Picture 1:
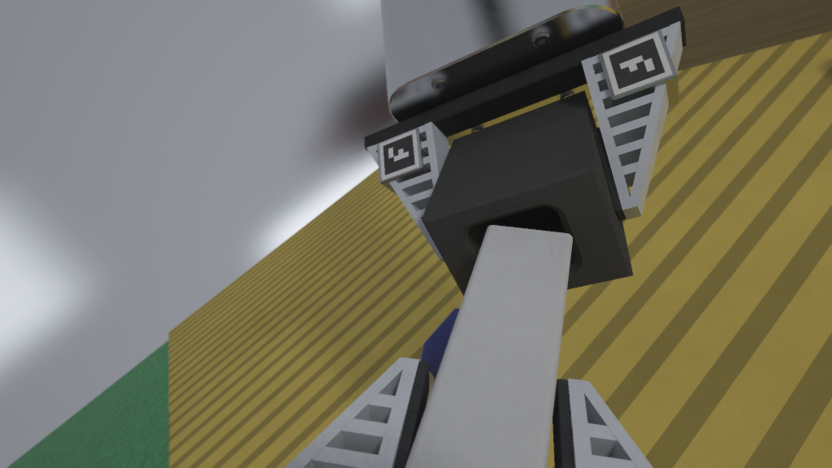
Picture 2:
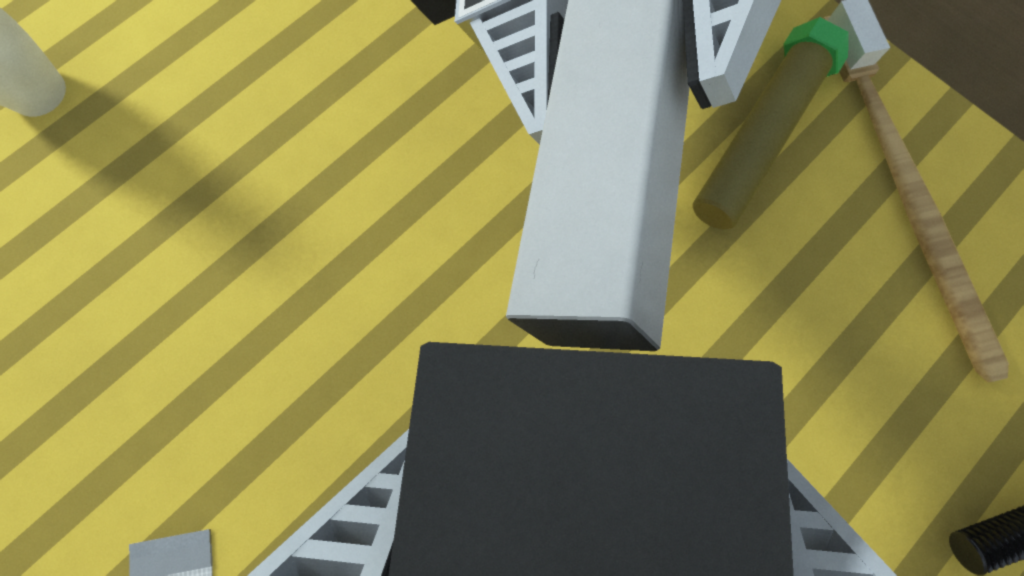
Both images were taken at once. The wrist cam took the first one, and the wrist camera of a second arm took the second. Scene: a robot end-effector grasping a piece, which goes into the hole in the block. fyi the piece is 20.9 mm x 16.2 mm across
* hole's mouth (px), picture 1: [520, 250]
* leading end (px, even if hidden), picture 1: [527, 253]
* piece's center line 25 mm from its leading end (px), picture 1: [512, 324]
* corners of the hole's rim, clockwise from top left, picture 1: [462, 232], [553, 206], [578, 268], [491, 288]
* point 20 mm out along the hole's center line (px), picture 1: [515, 299]
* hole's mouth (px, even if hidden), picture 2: [602, 376]
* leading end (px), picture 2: [583, 335]
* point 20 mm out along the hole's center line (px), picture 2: [606, 258]
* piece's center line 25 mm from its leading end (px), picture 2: [604, 195]
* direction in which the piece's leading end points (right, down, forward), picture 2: [-0.18, 0.93, -0.31]
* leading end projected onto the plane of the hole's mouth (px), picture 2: [581, 371]
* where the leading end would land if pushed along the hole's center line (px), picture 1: [528, 240]

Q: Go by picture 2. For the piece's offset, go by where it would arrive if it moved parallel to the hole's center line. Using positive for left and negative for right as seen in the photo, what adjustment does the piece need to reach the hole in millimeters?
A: -3 mm

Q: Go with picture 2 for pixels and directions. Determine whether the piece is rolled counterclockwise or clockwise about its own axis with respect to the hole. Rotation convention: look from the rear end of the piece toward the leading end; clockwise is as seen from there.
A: clockwise

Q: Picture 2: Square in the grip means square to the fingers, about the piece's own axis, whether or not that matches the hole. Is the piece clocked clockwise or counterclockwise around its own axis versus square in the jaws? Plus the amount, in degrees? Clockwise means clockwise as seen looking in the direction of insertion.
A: counterclockwise, 3°

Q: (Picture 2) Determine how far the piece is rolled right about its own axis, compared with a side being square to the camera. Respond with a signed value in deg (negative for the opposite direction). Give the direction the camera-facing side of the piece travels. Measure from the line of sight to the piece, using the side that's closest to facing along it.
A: -25

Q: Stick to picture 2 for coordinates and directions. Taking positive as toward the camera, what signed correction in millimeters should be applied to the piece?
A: -2 mm

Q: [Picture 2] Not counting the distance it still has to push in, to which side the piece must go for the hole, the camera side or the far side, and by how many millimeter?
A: To the far side, 2 mm.

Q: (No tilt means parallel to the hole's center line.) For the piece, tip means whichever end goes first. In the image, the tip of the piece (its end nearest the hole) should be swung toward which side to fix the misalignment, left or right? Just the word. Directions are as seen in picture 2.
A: right
